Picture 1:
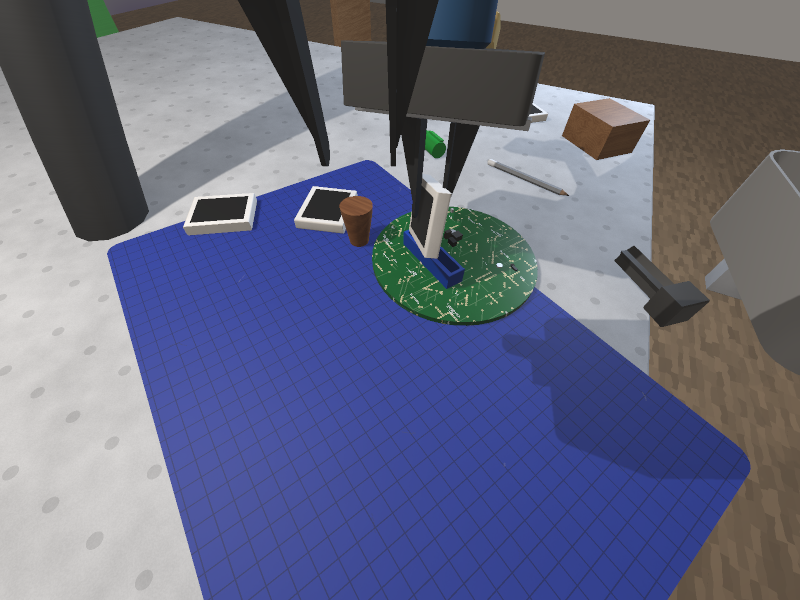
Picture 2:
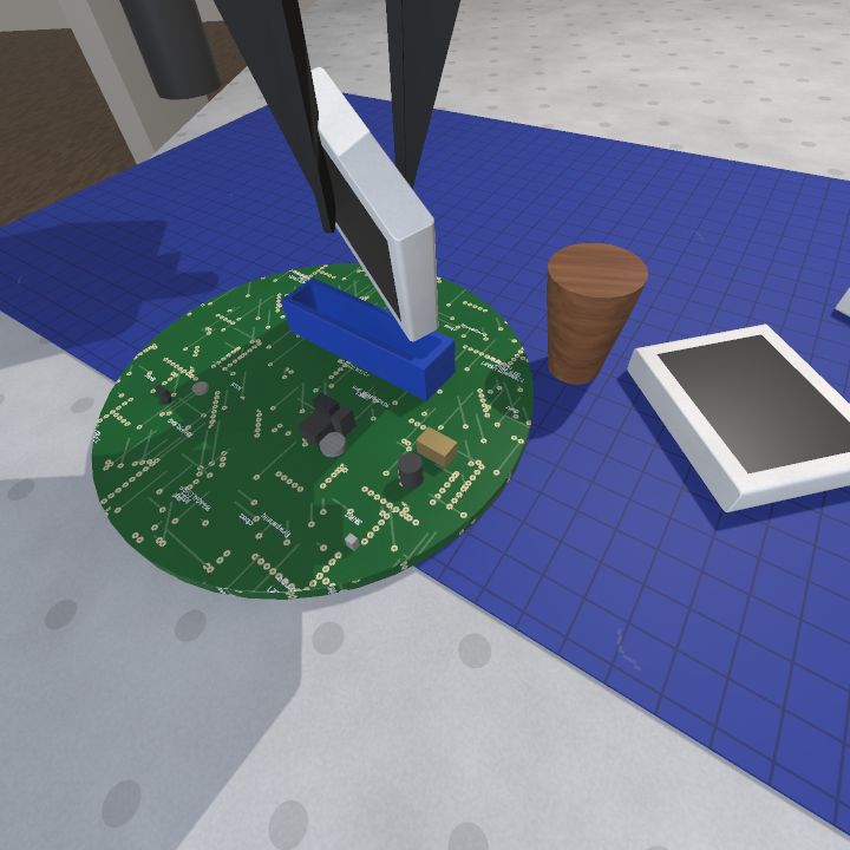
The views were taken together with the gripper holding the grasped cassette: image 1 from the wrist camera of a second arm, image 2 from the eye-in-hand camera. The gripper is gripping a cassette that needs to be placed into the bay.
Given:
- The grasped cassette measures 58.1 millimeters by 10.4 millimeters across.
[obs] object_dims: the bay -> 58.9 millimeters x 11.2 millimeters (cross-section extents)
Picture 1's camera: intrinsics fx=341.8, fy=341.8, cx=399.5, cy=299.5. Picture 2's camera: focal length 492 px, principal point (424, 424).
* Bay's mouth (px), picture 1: (432, 249)
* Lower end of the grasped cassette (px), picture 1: (422, 243)
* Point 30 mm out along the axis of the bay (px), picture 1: (436, 219)
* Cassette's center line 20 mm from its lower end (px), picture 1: (426, 218)
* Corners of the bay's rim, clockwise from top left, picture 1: (407, 231), (418, 227), (460, 268), (449, 273)
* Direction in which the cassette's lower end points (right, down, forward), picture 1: [-0.14, 0.85, 0.50]
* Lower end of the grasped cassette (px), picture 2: (381, 268)
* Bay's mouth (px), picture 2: (362, 317)
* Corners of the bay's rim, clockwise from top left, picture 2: (289, 297), (312, 282), (443, 340), (422, 360)
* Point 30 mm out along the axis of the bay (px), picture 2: (346, 233)
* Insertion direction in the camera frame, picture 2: [0.06, 0.64, 0.77]
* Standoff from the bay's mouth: 12.2 mm
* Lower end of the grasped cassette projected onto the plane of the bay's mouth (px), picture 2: (385, 299)
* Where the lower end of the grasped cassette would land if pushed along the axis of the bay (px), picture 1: (421, 254)
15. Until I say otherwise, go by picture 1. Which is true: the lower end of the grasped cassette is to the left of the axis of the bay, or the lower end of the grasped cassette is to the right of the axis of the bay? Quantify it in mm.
9.3 mm left
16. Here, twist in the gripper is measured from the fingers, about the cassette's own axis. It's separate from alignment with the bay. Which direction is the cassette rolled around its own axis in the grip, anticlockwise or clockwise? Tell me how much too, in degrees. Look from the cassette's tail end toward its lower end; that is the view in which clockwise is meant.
30 degrees anticlockwise
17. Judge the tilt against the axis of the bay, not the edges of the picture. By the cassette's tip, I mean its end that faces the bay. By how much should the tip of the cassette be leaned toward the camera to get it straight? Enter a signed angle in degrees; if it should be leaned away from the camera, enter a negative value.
-21°
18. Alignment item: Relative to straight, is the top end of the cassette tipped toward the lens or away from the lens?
The top end is tipped 21° away from the lens.
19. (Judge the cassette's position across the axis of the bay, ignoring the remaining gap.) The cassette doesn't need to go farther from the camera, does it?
Yes, it does.
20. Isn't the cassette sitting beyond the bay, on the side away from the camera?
No
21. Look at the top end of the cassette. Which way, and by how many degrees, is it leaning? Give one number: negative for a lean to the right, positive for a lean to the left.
-4°
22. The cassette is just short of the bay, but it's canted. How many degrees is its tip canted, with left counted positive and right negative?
+4°
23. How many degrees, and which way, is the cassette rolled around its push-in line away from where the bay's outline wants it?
24° clockwise.
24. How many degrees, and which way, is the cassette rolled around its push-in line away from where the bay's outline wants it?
24° clockwise.
